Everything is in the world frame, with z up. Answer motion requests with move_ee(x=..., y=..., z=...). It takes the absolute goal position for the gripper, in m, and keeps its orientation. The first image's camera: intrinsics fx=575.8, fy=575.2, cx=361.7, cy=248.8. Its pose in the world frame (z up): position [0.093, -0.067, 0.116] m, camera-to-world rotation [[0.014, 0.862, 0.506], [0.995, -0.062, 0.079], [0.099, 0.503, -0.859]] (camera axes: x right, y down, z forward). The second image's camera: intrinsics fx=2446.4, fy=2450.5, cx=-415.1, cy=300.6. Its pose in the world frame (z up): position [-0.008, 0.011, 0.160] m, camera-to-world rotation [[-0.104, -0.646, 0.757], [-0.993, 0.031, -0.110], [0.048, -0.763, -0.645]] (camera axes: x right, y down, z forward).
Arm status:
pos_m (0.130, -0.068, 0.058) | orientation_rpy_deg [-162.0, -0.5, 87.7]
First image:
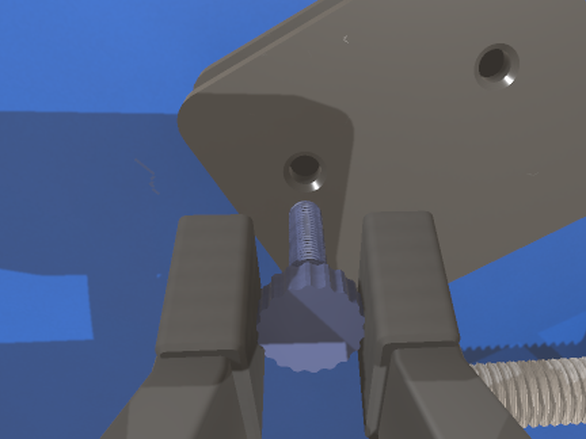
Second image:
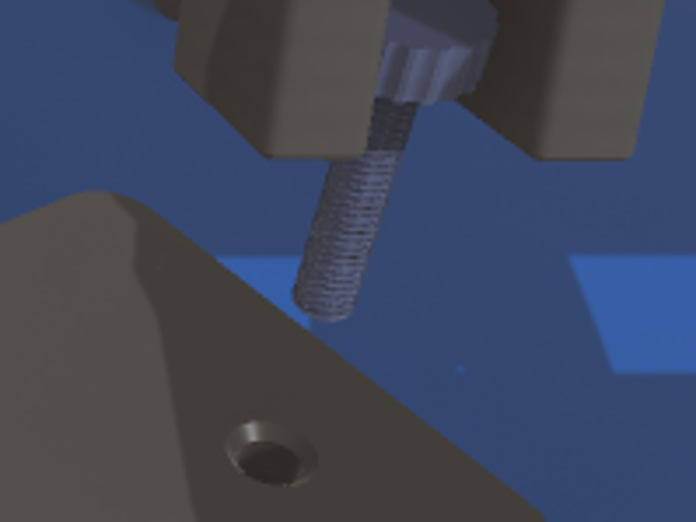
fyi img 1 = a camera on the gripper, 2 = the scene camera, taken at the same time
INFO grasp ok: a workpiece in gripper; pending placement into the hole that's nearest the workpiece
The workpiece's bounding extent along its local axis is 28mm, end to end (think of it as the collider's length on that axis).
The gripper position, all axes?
(0.130, -0.068, 0.058)
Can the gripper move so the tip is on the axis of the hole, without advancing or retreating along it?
move_ee(x=0.130, y=-0.068, z=0.058)
